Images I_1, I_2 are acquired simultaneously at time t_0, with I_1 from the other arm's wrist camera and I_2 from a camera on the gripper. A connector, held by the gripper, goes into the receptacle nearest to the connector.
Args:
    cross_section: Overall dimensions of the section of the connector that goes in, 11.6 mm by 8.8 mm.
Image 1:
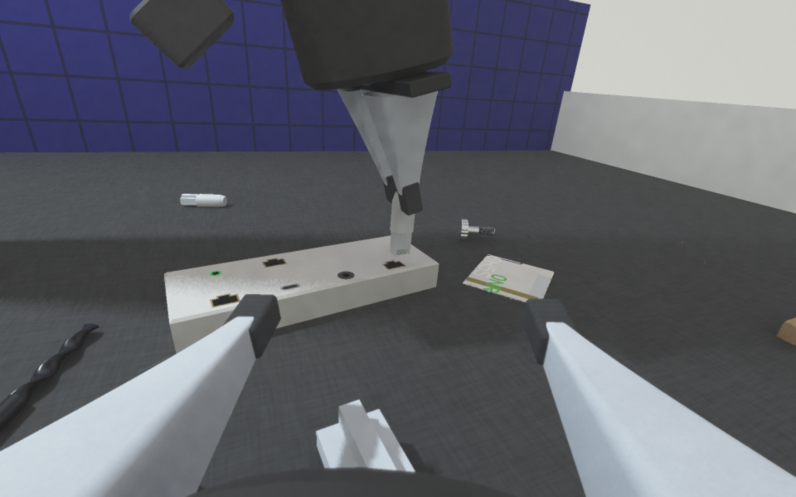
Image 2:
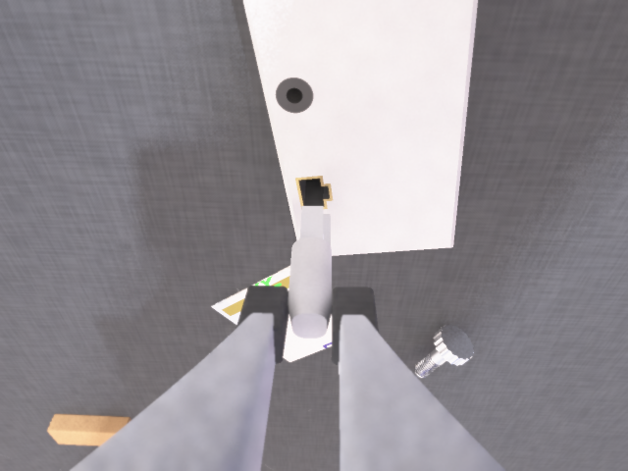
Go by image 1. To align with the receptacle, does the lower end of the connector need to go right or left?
left
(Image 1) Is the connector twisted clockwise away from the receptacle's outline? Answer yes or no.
Yes
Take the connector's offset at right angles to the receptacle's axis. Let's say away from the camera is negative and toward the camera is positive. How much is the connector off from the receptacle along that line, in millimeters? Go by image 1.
-2 mm
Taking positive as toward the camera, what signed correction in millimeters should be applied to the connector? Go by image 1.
+2 mm
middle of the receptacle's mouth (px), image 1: (394, 265)
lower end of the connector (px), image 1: (399, 252)
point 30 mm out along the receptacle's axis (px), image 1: (396, 222)
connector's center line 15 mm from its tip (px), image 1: (401, 231)
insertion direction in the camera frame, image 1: [-0.07, 0.91, 0.42]
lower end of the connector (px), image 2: (313, 219)
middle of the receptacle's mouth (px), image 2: (311, 193)
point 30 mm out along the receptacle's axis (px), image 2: (307, 260)
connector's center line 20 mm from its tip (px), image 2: (311, 266)
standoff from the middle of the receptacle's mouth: 8 mm
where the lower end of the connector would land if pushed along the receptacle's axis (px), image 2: (313, 203)
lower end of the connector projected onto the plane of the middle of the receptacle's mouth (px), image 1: (398, 264)
